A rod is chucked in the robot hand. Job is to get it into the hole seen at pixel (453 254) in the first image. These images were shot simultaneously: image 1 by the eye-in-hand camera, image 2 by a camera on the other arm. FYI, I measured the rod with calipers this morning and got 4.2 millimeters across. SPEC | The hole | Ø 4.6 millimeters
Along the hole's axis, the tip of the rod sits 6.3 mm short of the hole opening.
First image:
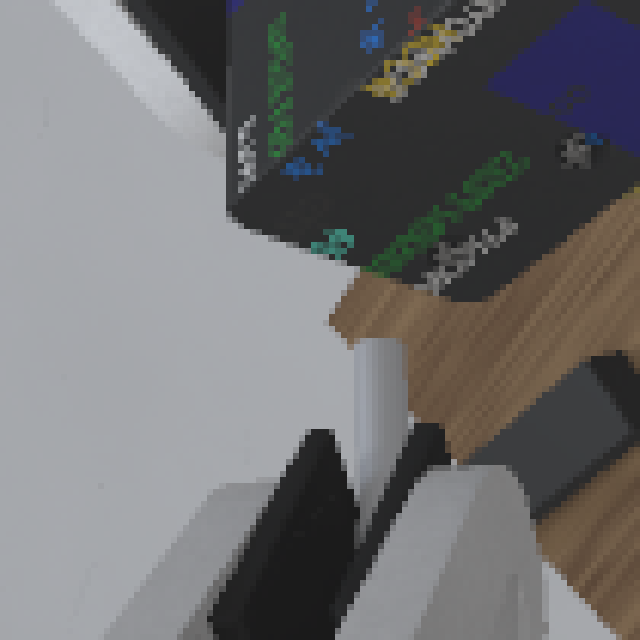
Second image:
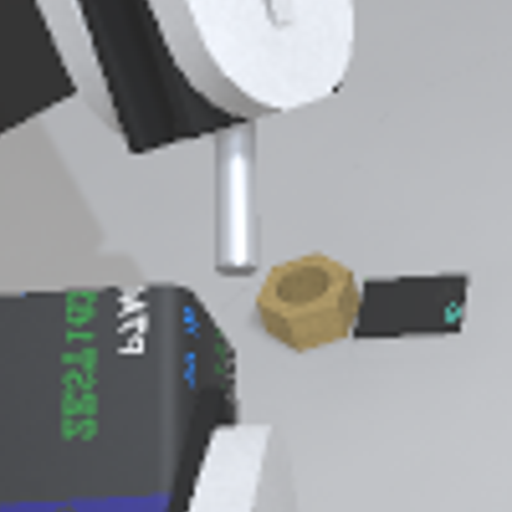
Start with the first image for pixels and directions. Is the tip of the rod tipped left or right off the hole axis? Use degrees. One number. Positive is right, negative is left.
0

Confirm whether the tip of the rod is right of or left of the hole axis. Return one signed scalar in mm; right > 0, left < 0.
-6

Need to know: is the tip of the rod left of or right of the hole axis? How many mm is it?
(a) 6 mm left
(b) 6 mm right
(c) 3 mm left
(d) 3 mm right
a

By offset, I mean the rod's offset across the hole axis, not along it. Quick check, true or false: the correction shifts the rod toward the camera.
True
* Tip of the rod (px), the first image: (378, 350)
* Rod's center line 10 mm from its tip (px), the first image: (382, 455)
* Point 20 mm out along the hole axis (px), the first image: (466, 463)
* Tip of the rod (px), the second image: (236, 270)
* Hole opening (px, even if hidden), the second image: (168, 342)
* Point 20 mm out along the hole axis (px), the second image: (167, 156)
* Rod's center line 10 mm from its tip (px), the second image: (235, 176)
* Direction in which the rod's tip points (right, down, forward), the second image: [0.05, 0.97, -0.24]
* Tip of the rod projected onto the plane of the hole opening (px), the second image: (237, 330)
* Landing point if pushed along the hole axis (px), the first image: (376, 287)
